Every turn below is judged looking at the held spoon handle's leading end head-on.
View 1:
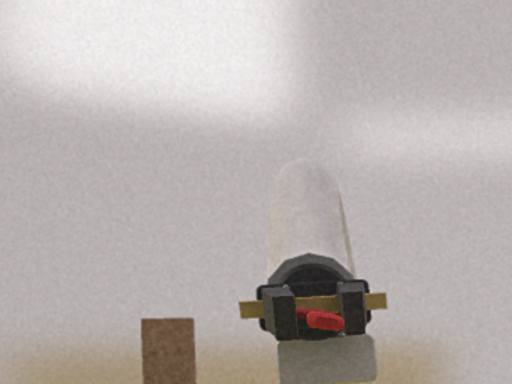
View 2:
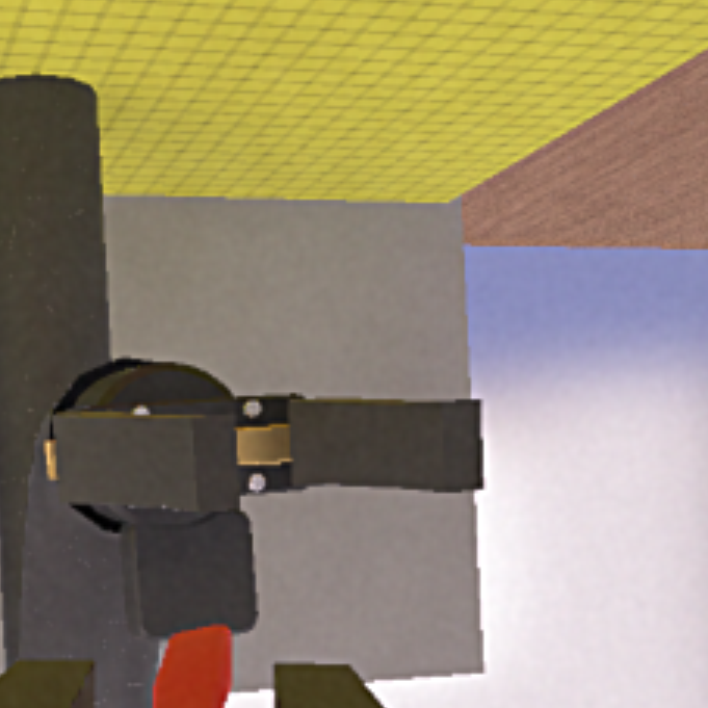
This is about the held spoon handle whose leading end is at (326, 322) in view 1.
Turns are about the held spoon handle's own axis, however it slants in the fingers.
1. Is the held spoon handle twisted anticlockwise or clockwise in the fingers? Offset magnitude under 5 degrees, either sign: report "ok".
clockwise
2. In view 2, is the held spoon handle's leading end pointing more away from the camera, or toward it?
away
